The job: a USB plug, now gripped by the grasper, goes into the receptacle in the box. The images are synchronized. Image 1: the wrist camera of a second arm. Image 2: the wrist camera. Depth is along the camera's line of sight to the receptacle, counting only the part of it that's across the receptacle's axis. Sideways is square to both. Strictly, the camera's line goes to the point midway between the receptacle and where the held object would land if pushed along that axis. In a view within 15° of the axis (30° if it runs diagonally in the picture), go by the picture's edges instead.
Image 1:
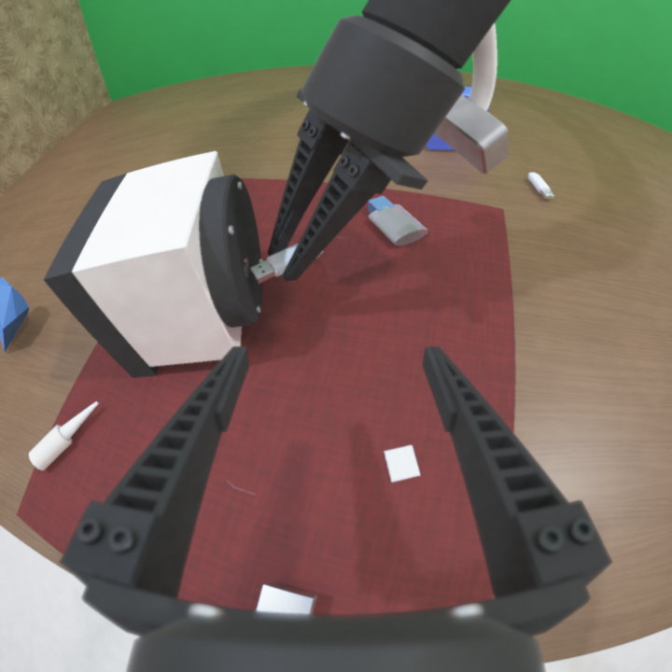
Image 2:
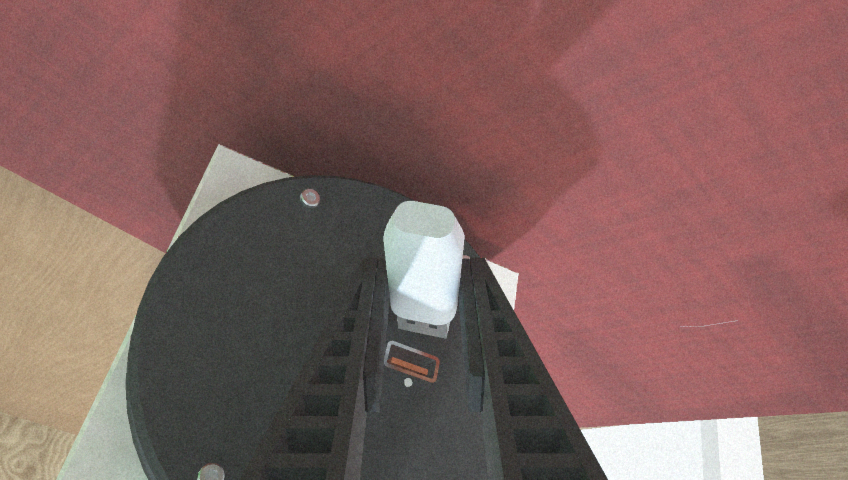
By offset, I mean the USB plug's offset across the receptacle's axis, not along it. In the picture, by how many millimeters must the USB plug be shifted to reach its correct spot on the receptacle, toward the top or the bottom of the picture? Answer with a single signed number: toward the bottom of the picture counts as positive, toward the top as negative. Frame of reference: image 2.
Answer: +5.7 mm
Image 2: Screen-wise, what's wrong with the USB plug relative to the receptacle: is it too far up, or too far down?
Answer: It's too far up on the screen.
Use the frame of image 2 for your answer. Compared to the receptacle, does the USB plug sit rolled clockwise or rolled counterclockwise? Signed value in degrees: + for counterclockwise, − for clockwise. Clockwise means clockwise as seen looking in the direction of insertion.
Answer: -2
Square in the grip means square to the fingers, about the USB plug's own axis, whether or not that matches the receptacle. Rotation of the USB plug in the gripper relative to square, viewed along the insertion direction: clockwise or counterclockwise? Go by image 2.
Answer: Clockwise
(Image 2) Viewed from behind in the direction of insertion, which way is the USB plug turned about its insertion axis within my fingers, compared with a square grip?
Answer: Clockwise
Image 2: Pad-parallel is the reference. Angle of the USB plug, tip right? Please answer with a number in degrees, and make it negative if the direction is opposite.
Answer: 0
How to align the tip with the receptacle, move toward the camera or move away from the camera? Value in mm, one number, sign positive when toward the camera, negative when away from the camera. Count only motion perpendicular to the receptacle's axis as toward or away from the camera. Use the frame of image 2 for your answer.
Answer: 6.5
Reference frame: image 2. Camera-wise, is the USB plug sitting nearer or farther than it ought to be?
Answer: farther
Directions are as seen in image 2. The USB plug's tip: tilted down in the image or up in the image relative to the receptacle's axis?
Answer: down
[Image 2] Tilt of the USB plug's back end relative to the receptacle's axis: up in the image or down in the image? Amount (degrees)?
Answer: up, 19°
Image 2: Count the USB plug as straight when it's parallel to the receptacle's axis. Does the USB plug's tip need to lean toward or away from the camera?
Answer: It needs to lean toward the camera.
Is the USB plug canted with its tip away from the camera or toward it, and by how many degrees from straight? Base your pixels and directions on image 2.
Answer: Tip away from the camera, 18°
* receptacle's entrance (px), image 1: [246, 266]
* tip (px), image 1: [254, 275]
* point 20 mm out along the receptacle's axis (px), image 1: [279, 262]
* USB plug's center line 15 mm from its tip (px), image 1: [275, 265]
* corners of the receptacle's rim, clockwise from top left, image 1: [246, 256], [248, 262], [247, 276], [245, 271]
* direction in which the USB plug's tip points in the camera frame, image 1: [-0.85, 0.46, -0.25]
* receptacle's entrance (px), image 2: [412, 361]
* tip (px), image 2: [423, 325]
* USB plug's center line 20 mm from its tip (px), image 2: [423, 287]
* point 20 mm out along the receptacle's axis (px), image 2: [451, 338]
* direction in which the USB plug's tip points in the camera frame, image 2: [0.00, 0.53, 0.85]
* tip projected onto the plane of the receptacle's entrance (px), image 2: [419, 328]
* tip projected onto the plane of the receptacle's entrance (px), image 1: [250, 276]
